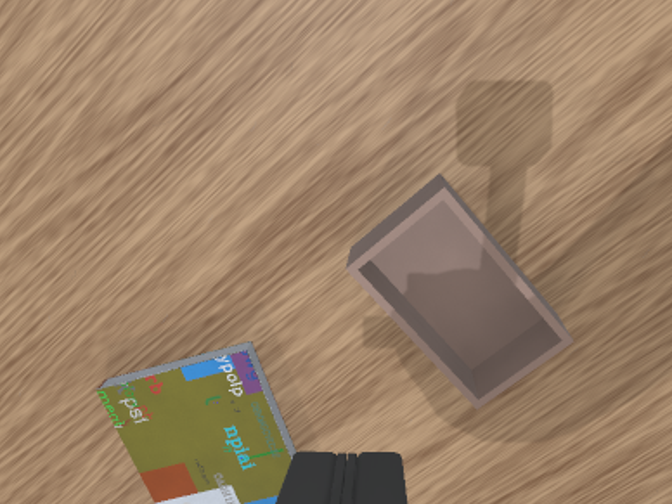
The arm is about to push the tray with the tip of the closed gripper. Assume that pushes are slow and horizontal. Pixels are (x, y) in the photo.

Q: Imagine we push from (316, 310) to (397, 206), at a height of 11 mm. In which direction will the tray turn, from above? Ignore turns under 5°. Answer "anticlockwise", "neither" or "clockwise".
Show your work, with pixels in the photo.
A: In the photo, it goes mostly up.
The center of mass is at (457, 289).
The push's line passes left of the center of mass.
Pushing up, left of the center of mass, turns it clockwise.
Answer: clockwise
